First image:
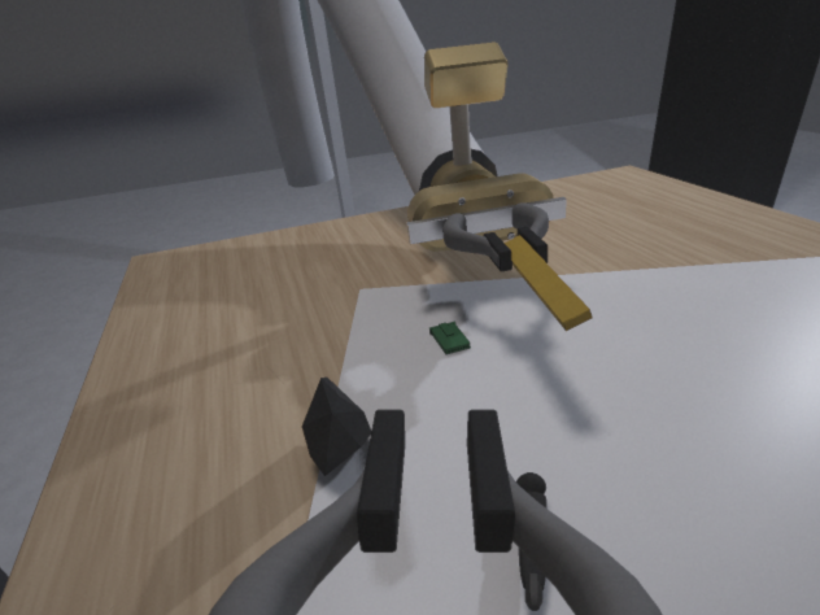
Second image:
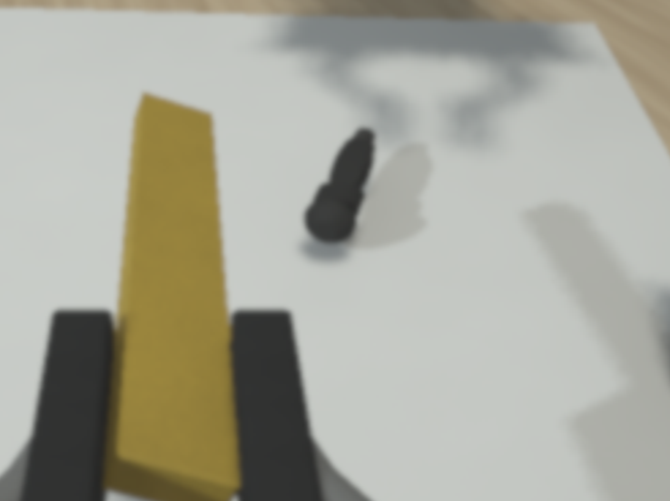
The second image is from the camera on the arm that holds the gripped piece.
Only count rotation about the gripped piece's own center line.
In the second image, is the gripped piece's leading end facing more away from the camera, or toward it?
Away
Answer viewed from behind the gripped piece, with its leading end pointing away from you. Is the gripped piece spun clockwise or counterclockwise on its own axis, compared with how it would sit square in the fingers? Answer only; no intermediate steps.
Clockwise
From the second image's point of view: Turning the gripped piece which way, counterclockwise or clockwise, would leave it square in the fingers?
Counterclockwise
